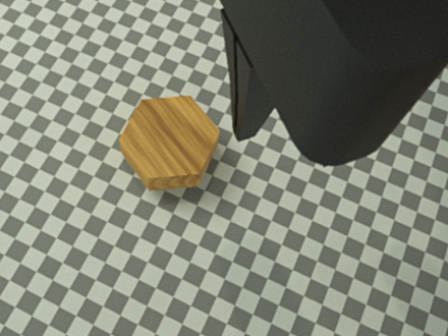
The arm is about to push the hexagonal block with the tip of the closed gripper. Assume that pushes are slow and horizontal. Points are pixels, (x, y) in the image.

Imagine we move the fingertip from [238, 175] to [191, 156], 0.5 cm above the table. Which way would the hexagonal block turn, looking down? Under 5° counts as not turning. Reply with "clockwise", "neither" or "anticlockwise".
neither
